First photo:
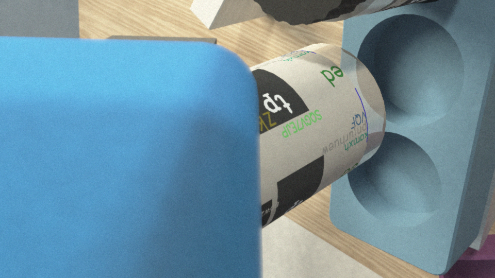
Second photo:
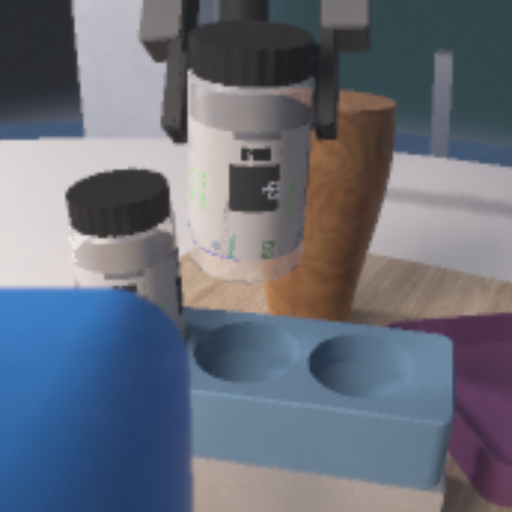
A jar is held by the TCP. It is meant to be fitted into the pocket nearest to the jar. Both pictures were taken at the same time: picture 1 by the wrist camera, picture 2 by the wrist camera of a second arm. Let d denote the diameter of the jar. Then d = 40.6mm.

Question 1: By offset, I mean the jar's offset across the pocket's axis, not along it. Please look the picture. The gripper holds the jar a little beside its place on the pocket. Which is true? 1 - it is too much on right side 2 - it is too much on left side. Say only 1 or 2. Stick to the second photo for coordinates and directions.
1
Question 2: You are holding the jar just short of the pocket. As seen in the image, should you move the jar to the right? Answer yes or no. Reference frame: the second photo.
No
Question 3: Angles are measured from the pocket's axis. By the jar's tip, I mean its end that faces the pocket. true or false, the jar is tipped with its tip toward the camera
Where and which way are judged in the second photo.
false
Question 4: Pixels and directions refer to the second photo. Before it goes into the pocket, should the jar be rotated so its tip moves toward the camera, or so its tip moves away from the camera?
It should be rotated so its tip moves toward the camera.
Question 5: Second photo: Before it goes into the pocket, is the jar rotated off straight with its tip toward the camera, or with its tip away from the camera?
It's rotated with its tip away from the camera.
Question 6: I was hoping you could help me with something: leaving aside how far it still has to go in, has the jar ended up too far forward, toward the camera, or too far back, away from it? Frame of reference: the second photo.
forward
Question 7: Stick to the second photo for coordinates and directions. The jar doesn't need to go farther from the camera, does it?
Yes, it does.
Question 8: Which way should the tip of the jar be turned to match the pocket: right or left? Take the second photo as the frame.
Right
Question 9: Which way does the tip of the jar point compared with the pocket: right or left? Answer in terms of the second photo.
Left
